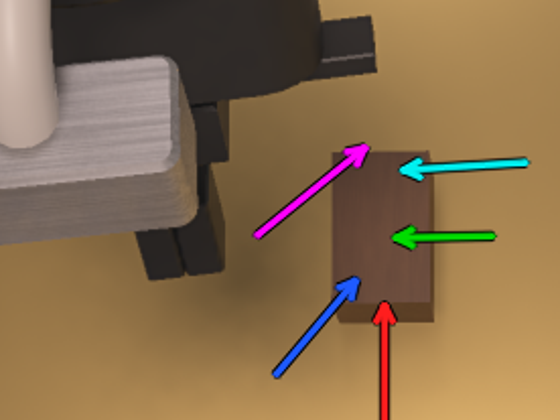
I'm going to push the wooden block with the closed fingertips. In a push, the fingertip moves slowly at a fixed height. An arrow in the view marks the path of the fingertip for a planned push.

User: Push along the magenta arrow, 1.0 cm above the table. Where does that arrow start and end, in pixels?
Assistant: From (257, 235) to (364, 148)

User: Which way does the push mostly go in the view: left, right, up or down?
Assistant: right

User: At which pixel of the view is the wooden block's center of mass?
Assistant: (383, 238)

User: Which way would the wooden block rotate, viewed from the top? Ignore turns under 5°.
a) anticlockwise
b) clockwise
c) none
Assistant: b
